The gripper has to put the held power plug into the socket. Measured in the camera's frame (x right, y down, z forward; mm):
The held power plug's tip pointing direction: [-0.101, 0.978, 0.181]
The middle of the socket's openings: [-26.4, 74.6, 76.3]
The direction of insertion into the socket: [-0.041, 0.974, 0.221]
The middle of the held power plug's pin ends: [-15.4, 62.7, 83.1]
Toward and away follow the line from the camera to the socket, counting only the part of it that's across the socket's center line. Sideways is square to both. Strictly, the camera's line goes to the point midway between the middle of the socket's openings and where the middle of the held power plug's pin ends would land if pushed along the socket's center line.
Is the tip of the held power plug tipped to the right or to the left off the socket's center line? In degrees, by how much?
Left, 4°
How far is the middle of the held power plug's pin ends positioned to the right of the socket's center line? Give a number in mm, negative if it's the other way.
+12.7
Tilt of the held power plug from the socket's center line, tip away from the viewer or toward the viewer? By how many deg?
Toward, 1°
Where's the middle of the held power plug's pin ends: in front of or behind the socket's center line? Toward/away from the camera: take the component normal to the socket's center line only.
Behind
